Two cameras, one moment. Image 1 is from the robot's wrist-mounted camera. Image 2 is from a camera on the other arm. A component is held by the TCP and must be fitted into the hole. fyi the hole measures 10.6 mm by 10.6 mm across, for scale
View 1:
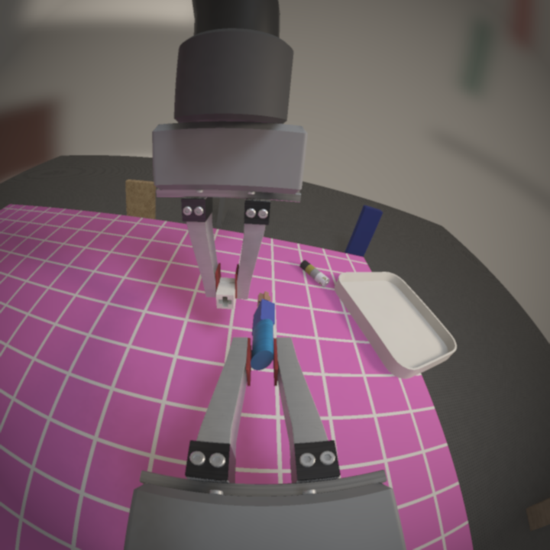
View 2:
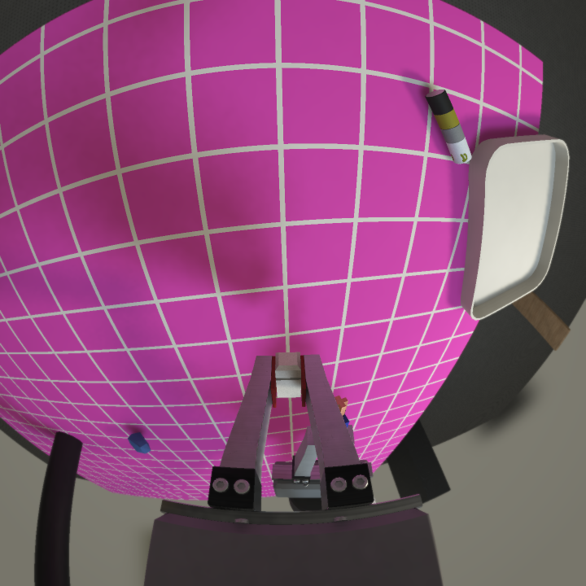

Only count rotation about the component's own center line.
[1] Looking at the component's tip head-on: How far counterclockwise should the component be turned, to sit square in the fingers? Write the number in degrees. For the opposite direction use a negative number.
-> -23
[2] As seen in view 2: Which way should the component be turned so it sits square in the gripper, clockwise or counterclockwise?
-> clockwise
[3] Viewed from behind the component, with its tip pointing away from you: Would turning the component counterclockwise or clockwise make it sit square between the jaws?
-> counterclockwise
